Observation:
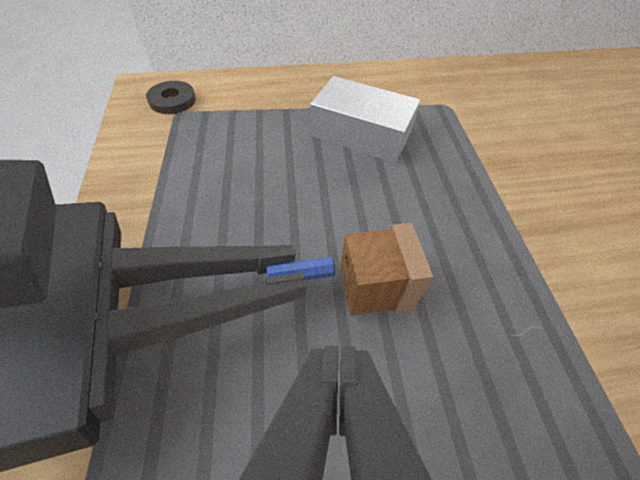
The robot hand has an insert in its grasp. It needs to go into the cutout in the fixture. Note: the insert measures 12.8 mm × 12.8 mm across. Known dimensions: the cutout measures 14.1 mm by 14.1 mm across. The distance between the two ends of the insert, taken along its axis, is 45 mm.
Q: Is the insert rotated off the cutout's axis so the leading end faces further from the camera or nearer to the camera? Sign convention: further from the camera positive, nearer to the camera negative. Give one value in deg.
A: -3

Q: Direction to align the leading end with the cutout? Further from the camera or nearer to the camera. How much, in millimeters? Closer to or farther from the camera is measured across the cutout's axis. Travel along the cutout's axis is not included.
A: Can't tell exactly from this view: probably between 7.0 mm nearer and 8.0 mm further. I'd look again from closer, or from another side.
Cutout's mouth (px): (347,265)
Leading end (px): (333,266)
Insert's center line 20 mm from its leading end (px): (304,270)
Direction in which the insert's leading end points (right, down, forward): [0.99, -0.14, 0.07]
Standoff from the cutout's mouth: 8.4 mm
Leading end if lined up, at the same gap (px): (334,266)
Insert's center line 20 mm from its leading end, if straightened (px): (304,269)
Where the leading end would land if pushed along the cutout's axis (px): (346,264)
